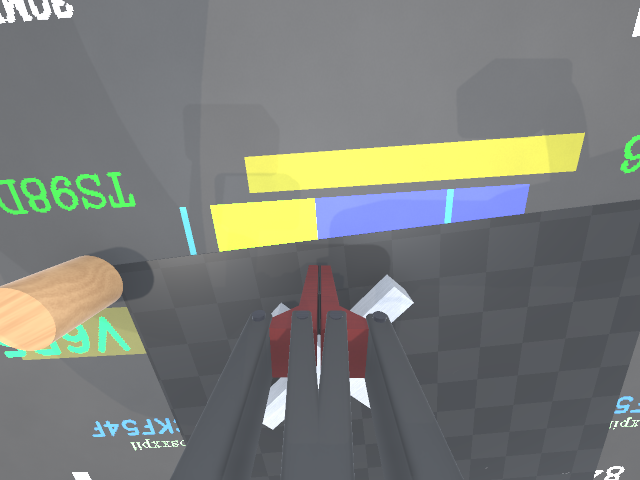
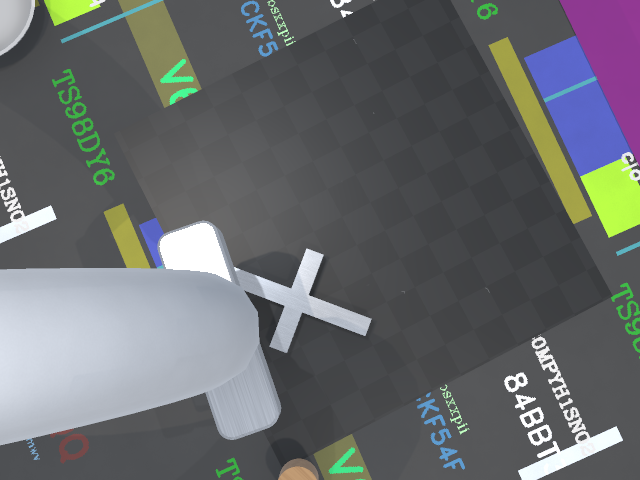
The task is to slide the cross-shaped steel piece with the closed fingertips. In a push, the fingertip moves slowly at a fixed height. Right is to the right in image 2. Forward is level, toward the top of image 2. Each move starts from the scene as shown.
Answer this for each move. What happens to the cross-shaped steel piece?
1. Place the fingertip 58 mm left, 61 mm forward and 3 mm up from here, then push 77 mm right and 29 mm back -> It slides along with almost no turn.
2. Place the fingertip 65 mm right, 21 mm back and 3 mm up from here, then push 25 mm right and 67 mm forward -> It slides, and turns counterclockwise by about 45° (seen from above).
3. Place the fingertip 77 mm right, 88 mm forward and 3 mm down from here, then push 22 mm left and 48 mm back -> It slides along with almost no turn.
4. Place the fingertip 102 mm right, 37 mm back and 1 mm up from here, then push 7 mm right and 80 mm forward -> It slides, and turns counterclockwise by about 40° (seen from above).
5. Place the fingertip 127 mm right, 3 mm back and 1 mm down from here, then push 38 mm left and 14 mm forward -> It slides along with almost no turn.
